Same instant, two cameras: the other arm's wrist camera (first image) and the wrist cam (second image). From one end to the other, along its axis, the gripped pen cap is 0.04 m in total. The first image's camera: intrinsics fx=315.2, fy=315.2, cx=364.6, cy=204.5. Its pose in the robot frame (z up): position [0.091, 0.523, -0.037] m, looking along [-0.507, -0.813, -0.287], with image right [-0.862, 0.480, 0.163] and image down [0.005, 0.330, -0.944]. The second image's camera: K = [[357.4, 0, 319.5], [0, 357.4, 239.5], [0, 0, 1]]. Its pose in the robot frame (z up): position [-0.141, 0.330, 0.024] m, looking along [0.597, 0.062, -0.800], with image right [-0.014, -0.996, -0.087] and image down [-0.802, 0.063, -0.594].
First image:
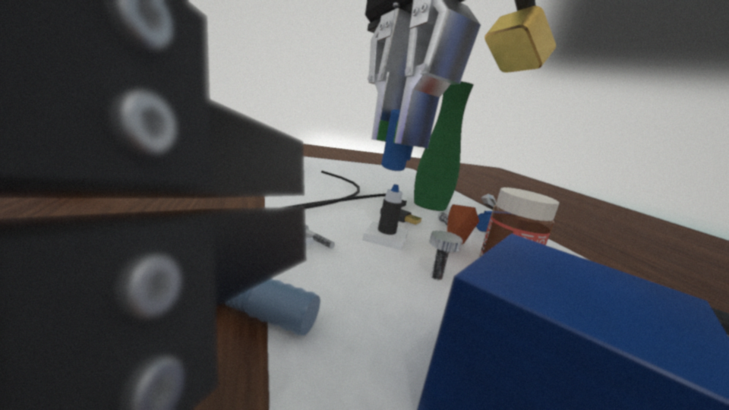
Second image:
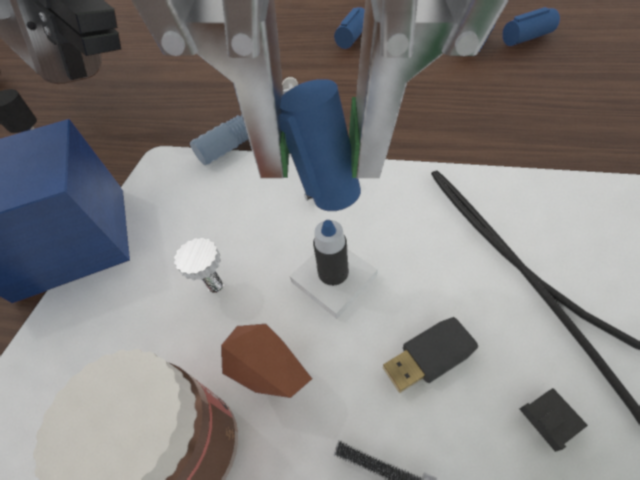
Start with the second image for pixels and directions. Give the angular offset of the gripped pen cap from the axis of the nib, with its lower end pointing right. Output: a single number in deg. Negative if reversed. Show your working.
Lower end at [337, 195]
30 mm back along its center line: [316, 124]
If it were straight, that would be at [332, 127]
The difference has a component of 15.9 px left
At about 3.2 px/mm, that's 15.9 / 3.2 = 5.0 mm
Its top leans asin(5.0 / 30) = 10° that way, so its lower end points right
So: 10
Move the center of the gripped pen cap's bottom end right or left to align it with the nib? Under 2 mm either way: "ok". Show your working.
Lower end at [337, 195], nib at [327, 223]
Gap along the axis ≈ 12.9 mm
Pushed straight on, it lands at [338, 217]
Its miss has a component of 11.6 px right
Scale that way ≈ 2.48 px/mm
Offset = 11.6 / 2.48 = 4.7 mm
So: left
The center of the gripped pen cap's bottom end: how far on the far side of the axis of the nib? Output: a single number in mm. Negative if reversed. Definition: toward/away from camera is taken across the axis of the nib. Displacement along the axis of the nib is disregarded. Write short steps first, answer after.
The second image: lower end at [337, 195], nib at [327, 223]
The first image: lower end at [393, 166], nib at [396, 184]
Let g be the gap along the axis, d the offset away from the second image's camera, and s the offset to the right in the second image
s ≈ 4.7 mm
In the second image it looks 10.1 mm out along the axis: 0.64 g + 0.77 d - 0.02 s = 10.1
In the first image it looks 13.0 mm out along the axis: 0.98 g - 0.13 d + 0.16 s = 13.0
Solving: g = 12.8 mm, d = 2.6 mm
So: 2.6
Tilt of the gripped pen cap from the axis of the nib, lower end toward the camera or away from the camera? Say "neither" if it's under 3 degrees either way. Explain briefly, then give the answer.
Lower end at [337, 195]
30 mm back along its center line: [316, 124]
If it were straight, that would be at [332, 127]
The difference has a component of 6.2 px away from the camera
At about 1.95 px/mm, that's 6.2 / 1.95 = 3.2 mm
Its top leans asin(3.2 / 30) = 6° that way, so its lower end points toward the camera
So: toward
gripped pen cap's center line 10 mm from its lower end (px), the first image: [395, 153]
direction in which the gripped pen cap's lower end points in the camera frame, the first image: [-0.15, 0.87, 0.47]
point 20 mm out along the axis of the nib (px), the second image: [323, 187]
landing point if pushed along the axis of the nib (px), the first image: [389, 183]
